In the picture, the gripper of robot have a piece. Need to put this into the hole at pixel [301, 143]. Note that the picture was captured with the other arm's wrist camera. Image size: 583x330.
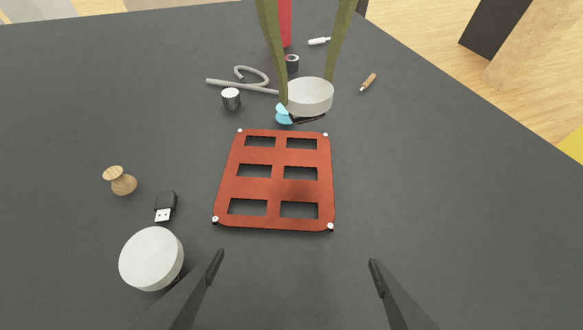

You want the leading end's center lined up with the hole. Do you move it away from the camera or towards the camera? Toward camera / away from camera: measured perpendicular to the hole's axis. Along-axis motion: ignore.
Away
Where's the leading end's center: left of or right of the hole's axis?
Right
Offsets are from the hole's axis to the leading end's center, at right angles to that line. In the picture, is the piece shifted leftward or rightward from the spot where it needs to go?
It's shifted rightward.
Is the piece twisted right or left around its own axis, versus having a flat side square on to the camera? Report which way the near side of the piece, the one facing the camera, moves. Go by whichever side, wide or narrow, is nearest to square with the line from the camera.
Right
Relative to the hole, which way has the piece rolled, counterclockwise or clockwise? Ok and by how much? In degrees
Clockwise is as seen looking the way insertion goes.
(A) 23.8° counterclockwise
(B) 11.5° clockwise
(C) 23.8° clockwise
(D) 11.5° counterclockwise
A
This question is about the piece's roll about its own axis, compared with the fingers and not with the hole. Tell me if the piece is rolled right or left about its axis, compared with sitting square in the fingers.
Left
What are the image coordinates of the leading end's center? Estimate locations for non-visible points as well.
[306, 119]
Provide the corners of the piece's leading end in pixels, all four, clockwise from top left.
[295, 119], [313, 115], [316, 120], [298, 124]
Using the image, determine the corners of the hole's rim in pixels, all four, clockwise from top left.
[286, 137], [316, 138], [317, 149], [285, 148]
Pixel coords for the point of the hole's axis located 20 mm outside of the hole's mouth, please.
[302, 130]
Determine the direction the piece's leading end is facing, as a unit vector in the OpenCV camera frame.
[-0.01, 0.62, 0.79]
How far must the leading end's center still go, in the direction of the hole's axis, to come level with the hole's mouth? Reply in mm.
50.0 mm
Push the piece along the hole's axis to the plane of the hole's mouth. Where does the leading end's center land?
[303, 154]
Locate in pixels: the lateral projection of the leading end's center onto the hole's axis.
[304, 107]
